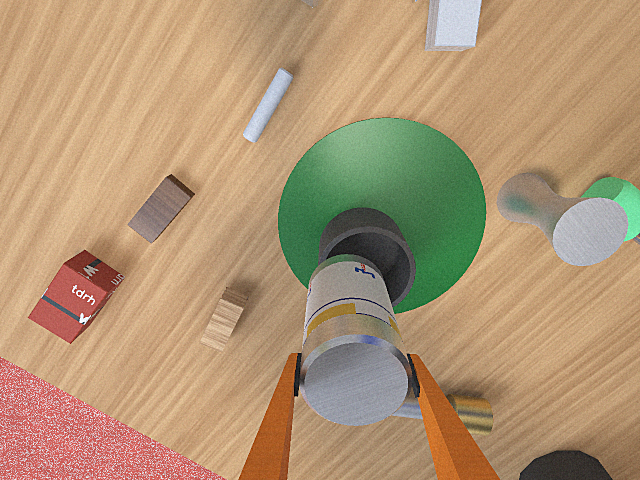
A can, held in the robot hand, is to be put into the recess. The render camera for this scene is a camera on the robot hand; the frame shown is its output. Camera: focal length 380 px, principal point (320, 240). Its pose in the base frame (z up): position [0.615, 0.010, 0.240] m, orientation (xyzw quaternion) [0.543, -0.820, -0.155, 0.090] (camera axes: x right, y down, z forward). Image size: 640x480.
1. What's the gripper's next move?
Move the can 12 mm right. Then guide it straight in.
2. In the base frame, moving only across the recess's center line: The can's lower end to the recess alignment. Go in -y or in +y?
-y
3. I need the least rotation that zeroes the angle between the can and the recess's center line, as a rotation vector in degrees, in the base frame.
[0, 0, 0]
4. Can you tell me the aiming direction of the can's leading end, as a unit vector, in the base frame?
[0.00, 0.00, -1.00]
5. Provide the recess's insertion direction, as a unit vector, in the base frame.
[0.00, 0.00, -1.00]
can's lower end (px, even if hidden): (346, 287)
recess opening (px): (366, 273)
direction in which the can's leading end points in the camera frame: [0.02, -0.35, 0.94]
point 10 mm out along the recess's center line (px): (368, 281)
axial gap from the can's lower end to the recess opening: 14 mm
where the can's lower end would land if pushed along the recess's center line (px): (345, 276)
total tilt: 0 deg
